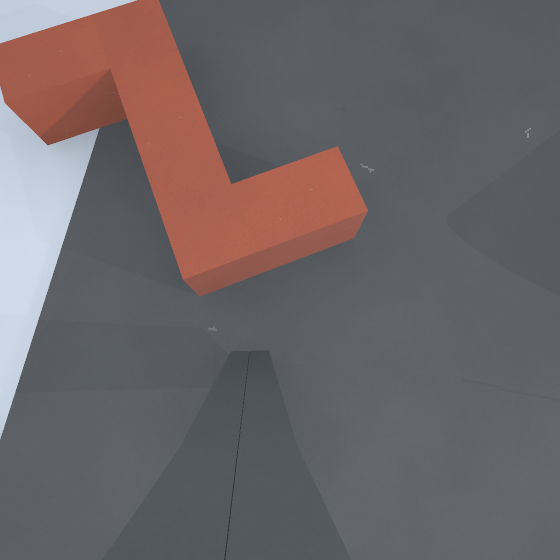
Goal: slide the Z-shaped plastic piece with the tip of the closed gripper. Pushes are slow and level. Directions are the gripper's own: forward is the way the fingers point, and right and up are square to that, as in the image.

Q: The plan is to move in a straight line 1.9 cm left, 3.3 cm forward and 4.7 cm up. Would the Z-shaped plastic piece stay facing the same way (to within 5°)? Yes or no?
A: Yes

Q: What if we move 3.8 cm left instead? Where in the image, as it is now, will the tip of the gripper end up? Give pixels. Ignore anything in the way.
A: (135, 372)

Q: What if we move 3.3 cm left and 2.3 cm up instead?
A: (138, 307)
